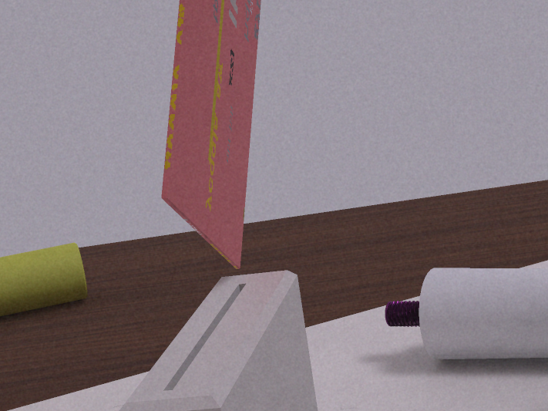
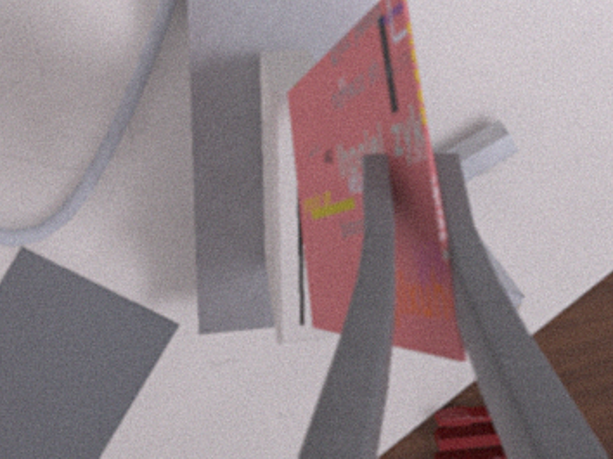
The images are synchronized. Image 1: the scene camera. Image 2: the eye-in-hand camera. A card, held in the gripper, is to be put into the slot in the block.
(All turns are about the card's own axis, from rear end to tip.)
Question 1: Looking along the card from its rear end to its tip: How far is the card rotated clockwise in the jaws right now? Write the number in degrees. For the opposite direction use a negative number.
-7
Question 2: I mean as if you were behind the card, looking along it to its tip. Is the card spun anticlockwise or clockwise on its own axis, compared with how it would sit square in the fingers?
anticlockwise
